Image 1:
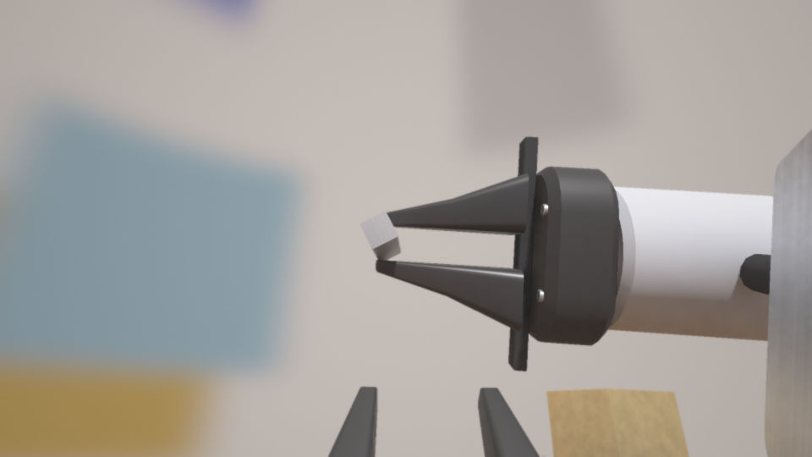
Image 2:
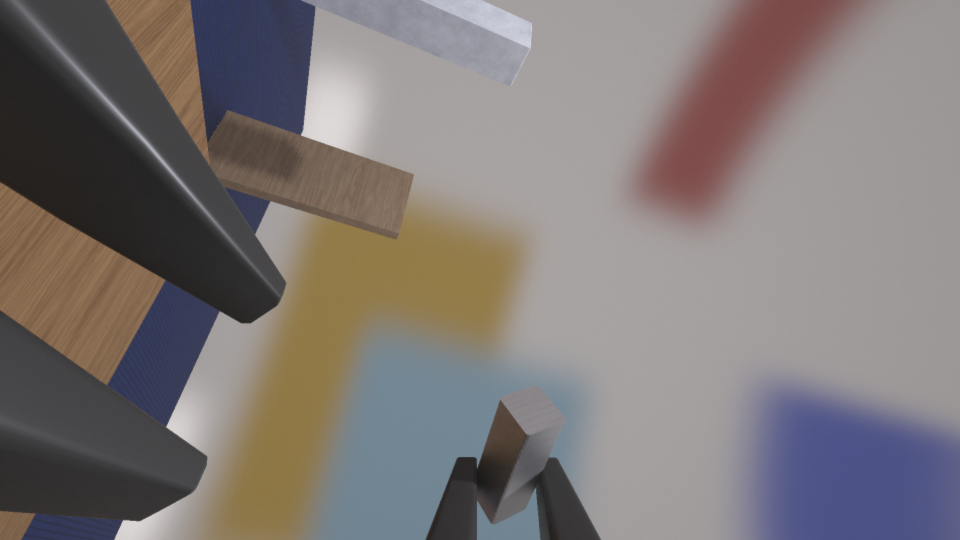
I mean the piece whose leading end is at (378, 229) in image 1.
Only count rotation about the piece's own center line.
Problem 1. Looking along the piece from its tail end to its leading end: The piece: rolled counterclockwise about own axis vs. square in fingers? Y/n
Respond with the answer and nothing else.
no

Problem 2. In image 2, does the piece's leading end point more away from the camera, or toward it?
toward

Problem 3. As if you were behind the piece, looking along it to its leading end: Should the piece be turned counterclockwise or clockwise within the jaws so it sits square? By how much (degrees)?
counterclockwise, 31°
